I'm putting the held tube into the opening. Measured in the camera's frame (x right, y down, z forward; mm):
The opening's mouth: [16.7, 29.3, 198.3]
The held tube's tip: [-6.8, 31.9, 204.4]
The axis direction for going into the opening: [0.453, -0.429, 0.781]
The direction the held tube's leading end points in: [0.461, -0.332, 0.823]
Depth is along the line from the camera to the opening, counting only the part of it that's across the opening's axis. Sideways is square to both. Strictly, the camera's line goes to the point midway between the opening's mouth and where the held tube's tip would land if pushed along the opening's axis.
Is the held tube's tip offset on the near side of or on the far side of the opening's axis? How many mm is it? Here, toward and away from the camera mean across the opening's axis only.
Far side, 15.7 mm
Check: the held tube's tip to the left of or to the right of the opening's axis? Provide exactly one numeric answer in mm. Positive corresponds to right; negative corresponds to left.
-17.3
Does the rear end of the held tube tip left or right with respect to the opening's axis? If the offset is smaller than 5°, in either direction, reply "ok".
ok
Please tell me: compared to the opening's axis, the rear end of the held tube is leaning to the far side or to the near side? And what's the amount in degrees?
Near side, 5°
